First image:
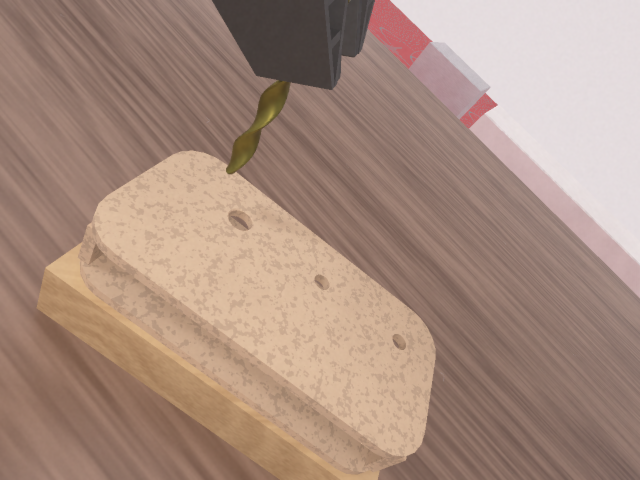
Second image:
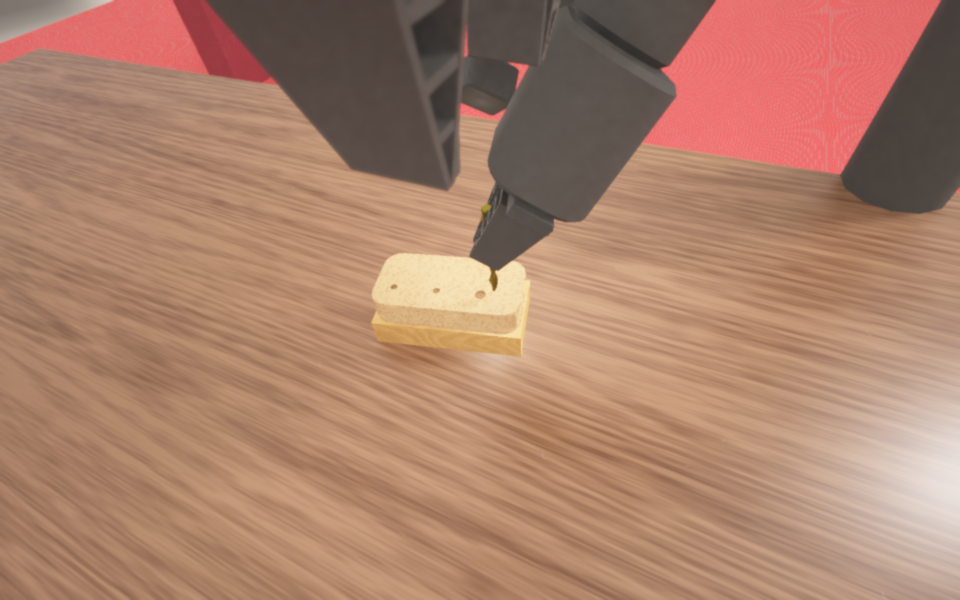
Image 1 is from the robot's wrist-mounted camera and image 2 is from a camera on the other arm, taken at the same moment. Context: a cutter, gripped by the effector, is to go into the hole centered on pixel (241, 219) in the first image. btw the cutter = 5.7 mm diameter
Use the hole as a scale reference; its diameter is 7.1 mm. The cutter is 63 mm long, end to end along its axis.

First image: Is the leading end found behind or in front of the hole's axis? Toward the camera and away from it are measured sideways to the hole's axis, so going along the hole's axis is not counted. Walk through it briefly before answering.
The first image: leading end at (231, 169), hole at (241, 219)
The second image: leading end at (494, 288), hole at (480, 294)
Let g be the gap along the axis, d the offset away from the first image's camera, and s the offset to the right in the first image
s ≈ -9.1 mm
In the first image it looks 9.6 mm out along the axis: 0.73 g + 0.68 d + 0.04 s = 9.6
In the second image it looks 3.0 mm out along the axis: 0.68 g - 0.73 d + 0.07 s = 3.0
Solving: g = 9.8 mm, d = 4.1 mm
Answer: Behind
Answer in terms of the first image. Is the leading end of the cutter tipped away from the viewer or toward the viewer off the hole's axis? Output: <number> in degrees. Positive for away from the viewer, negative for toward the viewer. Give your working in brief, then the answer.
If it were straight, the cutter would be seen about 52° from end-on
It's seen about 57° from end-on
Its upper end leans 57 - 52 = 5° away from the viewer, so its leading end points toward the viewer
Answer: -5
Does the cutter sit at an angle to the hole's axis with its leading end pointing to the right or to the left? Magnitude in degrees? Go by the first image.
Left, 1°
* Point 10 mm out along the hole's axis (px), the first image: (257, 196)
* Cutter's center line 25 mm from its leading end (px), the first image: (279, 90)
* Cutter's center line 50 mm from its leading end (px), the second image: (488, 227)
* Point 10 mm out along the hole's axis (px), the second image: (478, 283)
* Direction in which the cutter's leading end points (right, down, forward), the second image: [0.09, 0.59, 0.80]
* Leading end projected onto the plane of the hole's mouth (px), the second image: (494, 298)
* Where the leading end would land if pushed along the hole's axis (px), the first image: (217, 193)
